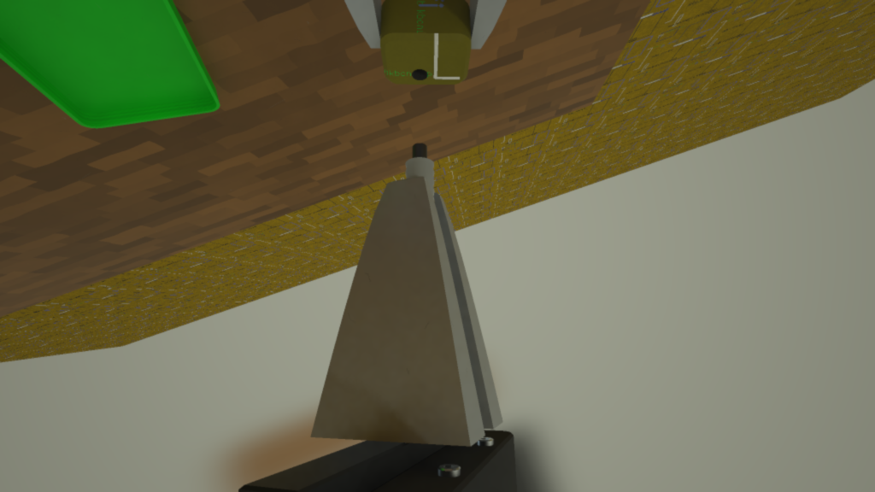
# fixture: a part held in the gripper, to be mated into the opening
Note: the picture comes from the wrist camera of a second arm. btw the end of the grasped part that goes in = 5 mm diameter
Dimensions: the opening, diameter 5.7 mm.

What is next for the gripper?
It's lined up and straight, so slide it straight in.
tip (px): x=419, y=146
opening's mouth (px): x=419, y=74
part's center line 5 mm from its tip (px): x=419, y=160
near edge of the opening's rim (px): x=419, y=69
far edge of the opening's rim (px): x=419, y=80
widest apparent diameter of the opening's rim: 16 px
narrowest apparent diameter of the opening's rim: 11 px
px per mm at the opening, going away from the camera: 2.0
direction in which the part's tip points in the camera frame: [-0.01, -0.96, 0.29]
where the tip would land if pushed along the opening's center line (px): x=419, y=74
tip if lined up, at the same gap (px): x=419, y=146
